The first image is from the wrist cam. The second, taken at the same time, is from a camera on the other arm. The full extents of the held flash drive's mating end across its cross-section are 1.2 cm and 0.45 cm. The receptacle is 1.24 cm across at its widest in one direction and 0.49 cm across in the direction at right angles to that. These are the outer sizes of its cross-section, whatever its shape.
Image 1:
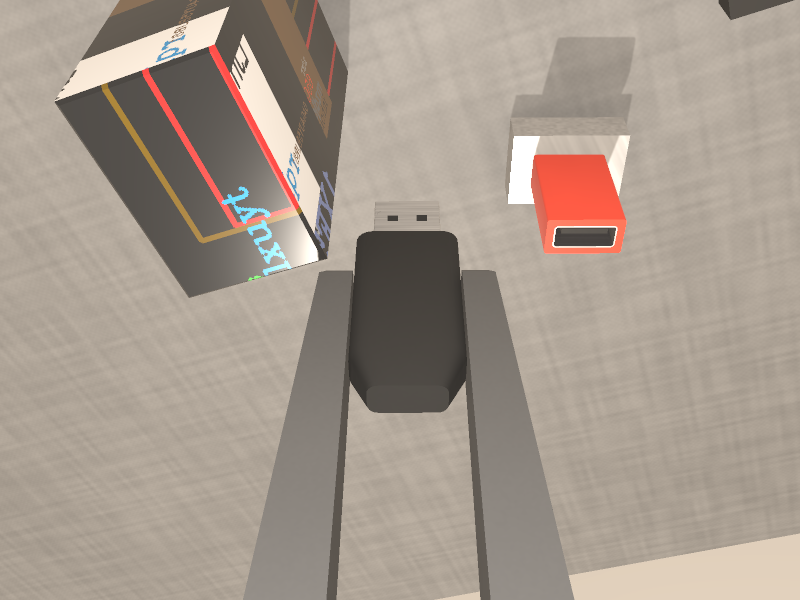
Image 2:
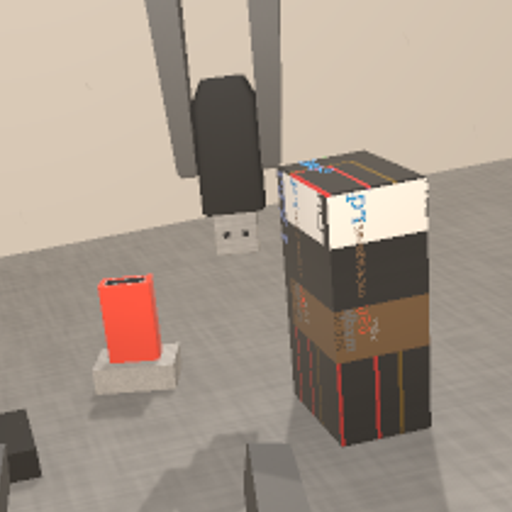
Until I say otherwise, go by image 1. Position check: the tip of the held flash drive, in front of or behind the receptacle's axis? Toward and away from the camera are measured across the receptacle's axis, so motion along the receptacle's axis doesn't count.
in front

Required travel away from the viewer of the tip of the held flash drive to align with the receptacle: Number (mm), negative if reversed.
20.4

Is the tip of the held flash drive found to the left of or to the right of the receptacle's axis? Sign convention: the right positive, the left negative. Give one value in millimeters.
-33.8

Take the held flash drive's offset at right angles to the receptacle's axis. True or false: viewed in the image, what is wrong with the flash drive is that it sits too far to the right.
False

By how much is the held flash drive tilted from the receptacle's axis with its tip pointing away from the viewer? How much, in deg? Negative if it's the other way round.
0

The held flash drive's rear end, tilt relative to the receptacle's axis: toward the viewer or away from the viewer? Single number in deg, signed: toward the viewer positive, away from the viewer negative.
0
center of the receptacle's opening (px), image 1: [584, 236]
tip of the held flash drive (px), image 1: [407, 210]
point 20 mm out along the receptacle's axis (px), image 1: [601, 299]
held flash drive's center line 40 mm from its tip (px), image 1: [407, 360]
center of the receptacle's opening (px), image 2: [125, 281]
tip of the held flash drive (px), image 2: [238, 251]
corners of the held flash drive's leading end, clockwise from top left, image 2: [218, 251], [259, 247], [259, 251], [217, 255]
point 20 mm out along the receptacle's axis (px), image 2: [115, 217]
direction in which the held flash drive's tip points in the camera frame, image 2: [0.15, 0.88, 0.45]
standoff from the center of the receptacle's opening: 10.0 mm
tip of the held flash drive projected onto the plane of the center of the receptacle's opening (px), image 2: [241, 284]
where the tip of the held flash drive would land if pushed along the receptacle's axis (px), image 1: [406, 181]

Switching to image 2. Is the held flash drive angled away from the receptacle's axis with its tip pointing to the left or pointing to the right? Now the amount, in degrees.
0°

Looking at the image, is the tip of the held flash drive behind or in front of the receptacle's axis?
in front
